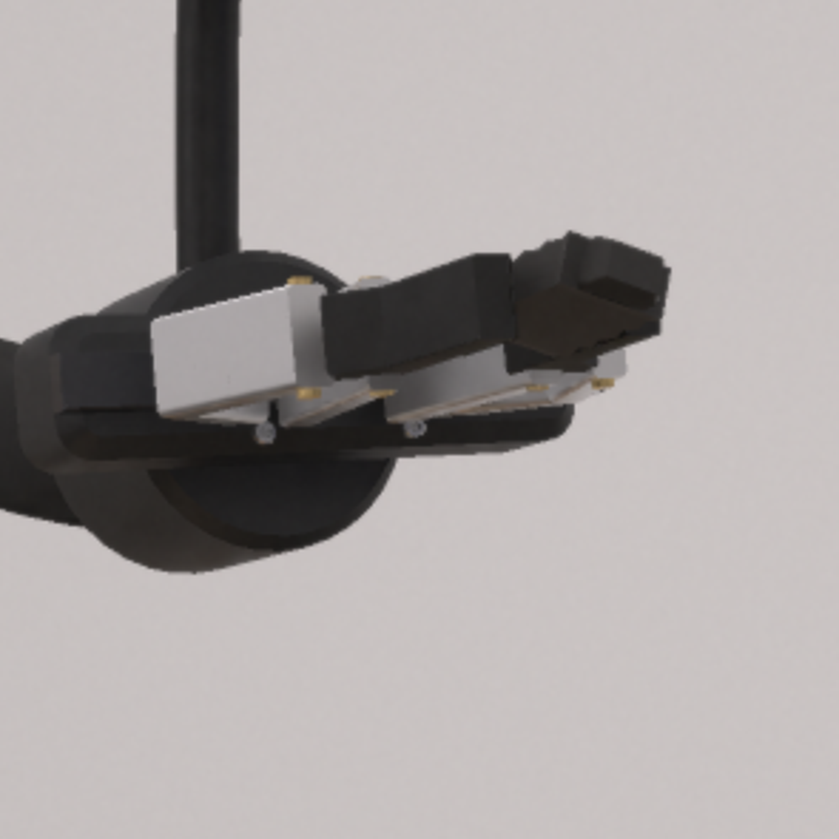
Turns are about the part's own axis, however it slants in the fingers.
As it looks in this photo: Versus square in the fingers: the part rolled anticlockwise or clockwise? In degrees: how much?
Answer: clockwise, 19°

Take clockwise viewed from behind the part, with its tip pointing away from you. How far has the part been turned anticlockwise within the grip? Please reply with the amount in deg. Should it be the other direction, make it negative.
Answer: 19

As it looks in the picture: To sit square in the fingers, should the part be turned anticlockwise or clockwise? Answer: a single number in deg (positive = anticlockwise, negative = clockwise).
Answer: 19
